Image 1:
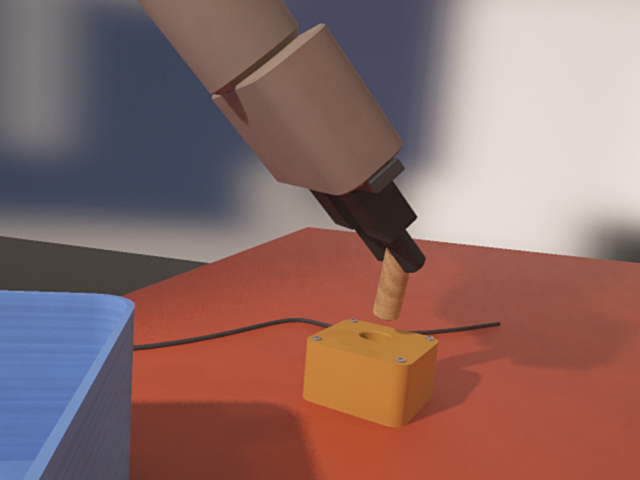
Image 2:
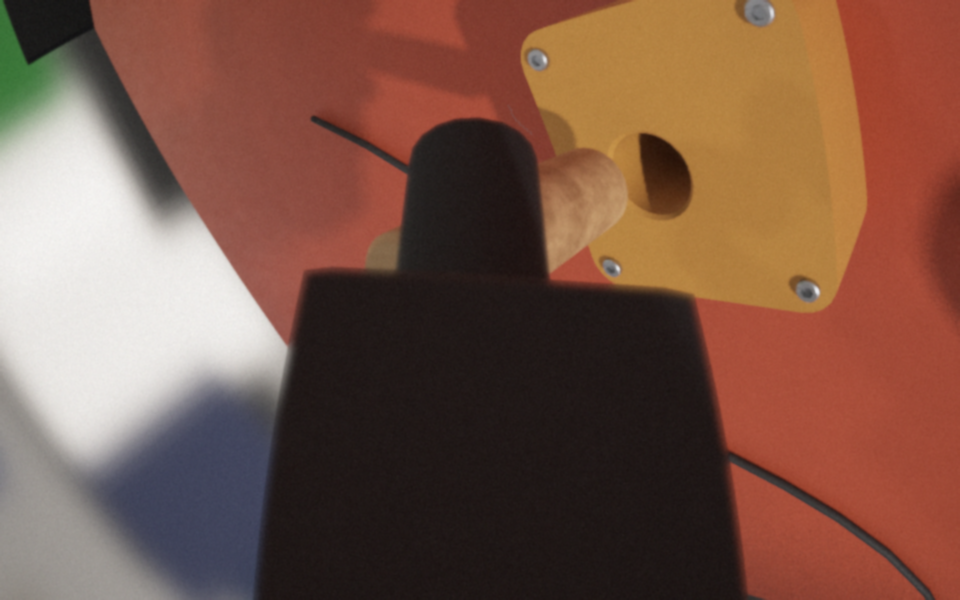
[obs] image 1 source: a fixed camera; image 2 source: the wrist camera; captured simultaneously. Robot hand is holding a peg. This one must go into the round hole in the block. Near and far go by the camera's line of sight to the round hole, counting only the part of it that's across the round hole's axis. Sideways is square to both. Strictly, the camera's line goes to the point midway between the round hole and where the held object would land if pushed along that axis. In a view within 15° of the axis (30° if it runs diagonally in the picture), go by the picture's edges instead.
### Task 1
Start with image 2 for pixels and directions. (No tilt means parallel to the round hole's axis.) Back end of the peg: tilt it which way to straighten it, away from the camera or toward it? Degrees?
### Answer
Away from the camera, 15°
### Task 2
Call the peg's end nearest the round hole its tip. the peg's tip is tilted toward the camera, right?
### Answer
no
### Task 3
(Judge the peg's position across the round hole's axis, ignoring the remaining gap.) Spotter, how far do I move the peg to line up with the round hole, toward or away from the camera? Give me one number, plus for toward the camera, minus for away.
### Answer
+1.9 mm
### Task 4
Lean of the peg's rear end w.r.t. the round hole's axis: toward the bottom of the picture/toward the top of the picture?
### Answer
Up
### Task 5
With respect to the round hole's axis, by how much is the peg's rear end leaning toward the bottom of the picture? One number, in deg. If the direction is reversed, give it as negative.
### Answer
-4
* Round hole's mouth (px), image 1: (375, 335)
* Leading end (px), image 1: (386, 314)
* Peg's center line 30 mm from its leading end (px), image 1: (396, 265)
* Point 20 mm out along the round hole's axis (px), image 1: (378, 300)
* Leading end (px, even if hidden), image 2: (589, 188)
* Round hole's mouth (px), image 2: (648, 176)
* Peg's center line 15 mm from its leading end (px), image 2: (545, 214)
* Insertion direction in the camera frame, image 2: [0.68, -0.57, 0.46]
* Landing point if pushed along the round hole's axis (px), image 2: (625, 160)
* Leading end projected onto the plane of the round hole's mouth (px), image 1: (383, 335)
